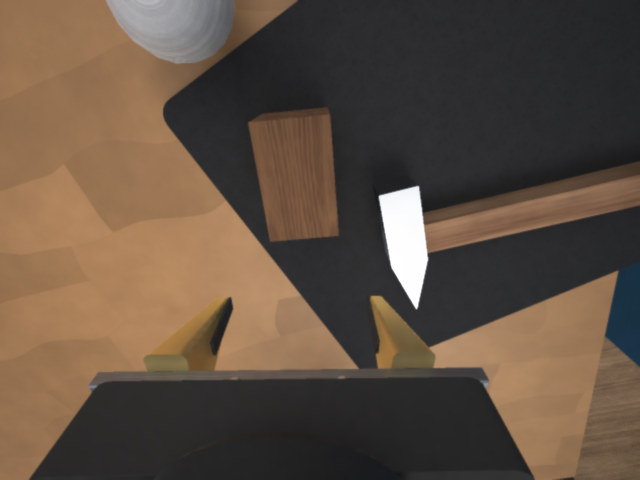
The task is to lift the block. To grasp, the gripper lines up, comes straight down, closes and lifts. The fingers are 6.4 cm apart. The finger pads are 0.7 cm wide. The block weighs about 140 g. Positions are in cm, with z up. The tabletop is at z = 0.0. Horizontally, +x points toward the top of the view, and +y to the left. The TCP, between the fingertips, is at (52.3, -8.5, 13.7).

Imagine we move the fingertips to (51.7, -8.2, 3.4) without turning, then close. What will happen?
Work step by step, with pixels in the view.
Open fingertips: (261, 224) and (342, 224)
Their height above the table: 3.4 cm
Way in: clear.
The fingers overlap it by 2.3 cm from their tips.
Width at the pads: 4.9 cm
Once gripped, the pads press on it head-on.
Weight: about 140 g
Center of mass: (299, 172), 4.0 cm horizontally from the middle of where it's gripped
The pads can hold that.
Answer: It's held firmly, and lifts cleanly.

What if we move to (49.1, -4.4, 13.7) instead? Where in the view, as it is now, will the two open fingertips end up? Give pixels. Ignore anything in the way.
(162, 351) and (284, 350)

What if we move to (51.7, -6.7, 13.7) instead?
(197, 312) and (328, 310)

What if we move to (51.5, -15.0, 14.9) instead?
(371, 332) and (511, 330)

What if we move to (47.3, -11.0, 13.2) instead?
(290, 367) and (403, 365)
